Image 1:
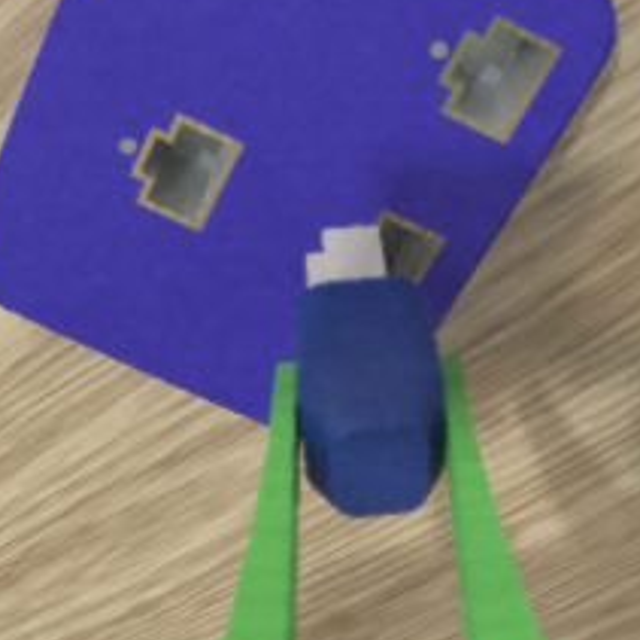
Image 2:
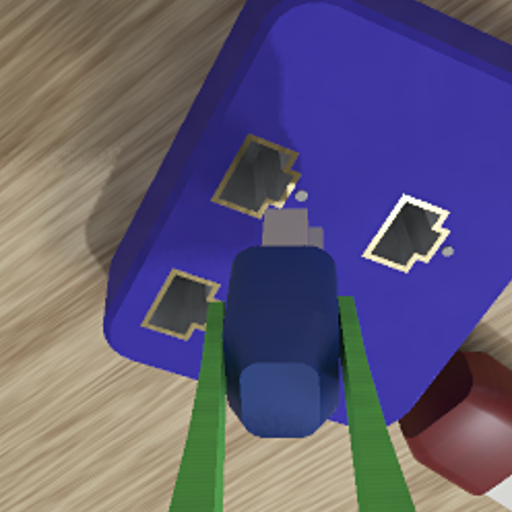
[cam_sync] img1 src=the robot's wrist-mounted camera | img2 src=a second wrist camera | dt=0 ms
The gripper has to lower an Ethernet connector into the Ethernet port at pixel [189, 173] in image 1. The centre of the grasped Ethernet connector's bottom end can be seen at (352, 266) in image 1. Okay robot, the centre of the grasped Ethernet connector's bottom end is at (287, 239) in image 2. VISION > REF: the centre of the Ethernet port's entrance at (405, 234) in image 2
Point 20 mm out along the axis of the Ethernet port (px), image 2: (432, 312)
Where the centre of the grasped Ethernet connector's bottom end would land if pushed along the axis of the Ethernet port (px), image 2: (282, 204)
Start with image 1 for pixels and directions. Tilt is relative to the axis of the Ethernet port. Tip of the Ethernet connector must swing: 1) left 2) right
2
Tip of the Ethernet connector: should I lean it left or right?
Right.
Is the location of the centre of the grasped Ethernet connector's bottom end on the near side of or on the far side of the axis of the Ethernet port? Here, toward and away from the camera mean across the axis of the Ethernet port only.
Far side
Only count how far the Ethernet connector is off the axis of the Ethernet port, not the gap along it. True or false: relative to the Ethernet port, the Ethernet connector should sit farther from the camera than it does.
False
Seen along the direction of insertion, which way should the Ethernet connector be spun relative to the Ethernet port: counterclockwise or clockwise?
It should be spun clockwise.
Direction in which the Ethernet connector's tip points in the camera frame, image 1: [-0.08, -0.48, 0.87]
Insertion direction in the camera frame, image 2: [-0.08, -0.50, 0.86]
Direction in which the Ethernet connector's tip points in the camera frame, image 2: [0.04, -0.44, 0.89]
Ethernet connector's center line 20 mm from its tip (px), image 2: (284, 319)
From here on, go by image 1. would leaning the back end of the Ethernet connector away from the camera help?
no
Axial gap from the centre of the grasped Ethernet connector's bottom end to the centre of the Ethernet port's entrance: 9.7 mm
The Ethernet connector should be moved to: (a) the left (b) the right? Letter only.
a
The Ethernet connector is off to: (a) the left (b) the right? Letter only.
b
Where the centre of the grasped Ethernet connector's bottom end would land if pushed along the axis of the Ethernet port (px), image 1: (355, 228)
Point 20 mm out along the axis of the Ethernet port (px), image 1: (160, 252)
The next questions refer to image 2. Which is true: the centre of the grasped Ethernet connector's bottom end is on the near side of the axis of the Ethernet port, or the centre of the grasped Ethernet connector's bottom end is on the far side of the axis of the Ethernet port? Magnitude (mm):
12.2 mm to the near side
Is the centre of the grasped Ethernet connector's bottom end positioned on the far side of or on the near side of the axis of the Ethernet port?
Near side
